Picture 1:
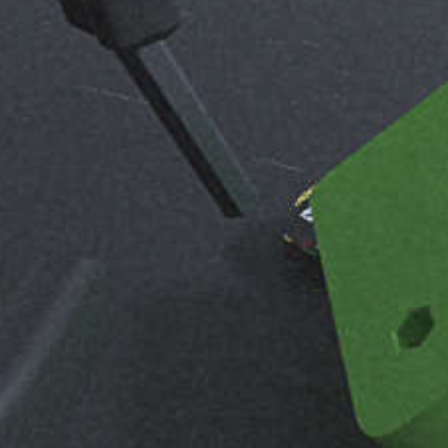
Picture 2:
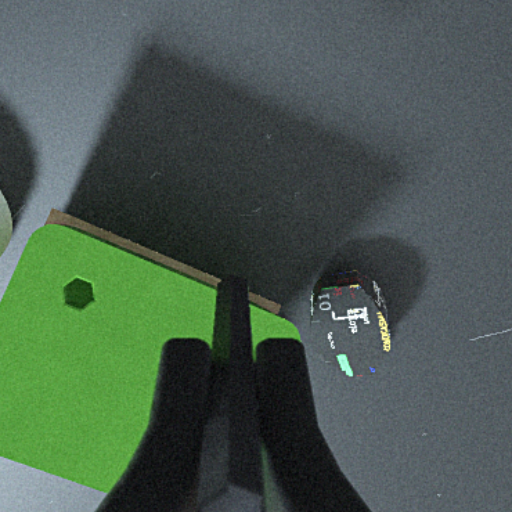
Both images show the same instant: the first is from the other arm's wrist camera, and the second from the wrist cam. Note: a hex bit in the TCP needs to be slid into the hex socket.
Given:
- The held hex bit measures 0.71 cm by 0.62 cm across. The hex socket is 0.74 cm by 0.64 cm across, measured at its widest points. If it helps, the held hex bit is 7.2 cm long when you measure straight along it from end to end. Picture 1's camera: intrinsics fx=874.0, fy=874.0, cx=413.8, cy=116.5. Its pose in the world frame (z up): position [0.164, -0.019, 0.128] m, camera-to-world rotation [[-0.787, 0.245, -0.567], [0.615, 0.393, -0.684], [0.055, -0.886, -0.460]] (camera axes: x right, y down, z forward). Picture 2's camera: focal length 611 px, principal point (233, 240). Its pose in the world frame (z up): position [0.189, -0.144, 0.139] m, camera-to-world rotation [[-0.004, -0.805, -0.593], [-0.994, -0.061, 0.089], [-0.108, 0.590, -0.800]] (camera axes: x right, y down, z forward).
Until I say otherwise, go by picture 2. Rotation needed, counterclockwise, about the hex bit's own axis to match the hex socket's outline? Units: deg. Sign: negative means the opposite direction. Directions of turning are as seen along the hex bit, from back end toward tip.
-2
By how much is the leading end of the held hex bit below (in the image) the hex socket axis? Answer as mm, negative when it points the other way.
-2.2
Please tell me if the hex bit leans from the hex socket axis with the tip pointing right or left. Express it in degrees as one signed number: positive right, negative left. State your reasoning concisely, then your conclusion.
Tip at (233, 289)
50 mm back along its center line: (233, 405)
If it were straight, that would be at (304, 327)
The difference has a component of 68.5 px left
At about 7.74 px/mm, that's 68.5 / 7.74 = 8.9 mm
Its back end leans asin(8.9 / 50) = 10° that way, so its tip points right
Answer: 10
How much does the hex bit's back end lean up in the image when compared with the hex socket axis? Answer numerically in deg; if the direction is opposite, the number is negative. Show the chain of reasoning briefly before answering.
Tip at (233, 289)
50 mm back along its center line: (233, 405)
If it were straight, that would be at (304, 327)
The difference has a component of 78.8 px down in the image
At about 7.92 px/mm, that's 78.8 / 7.92 = 9.9 mm
Its back end leans asin(9.9 / 50) = 11° that way, so its tip points up in the image
Answer: -11
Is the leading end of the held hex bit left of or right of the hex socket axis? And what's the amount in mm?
32.3 mm right
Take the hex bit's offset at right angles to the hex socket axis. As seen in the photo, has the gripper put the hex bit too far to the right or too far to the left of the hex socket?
It has put it too far to the right.
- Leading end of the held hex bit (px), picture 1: (242, 205)
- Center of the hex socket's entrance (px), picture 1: (413, 328)
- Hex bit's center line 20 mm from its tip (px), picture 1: (186, 119)
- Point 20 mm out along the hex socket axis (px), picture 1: (331, 252)
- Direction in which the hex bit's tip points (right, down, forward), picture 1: [0.33, 0.74, 0.58]
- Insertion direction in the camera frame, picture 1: [0.57, 0.65, 0.50]
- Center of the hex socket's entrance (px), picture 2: (78, 293)
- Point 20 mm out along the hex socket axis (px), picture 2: (71, 303)
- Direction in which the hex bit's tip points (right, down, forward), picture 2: [0.00, -0.21, 0.98]
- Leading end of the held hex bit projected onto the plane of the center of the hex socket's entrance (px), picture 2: (218, 281)
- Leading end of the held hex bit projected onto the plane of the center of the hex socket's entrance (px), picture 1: (313, 269)
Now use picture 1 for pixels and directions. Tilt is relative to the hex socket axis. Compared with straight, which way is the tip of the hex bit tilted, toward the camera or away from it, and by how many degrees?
Away from the camera, 10°
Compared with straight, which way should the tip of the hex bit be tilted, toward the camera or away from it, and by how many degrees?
Toward the camera, 10°
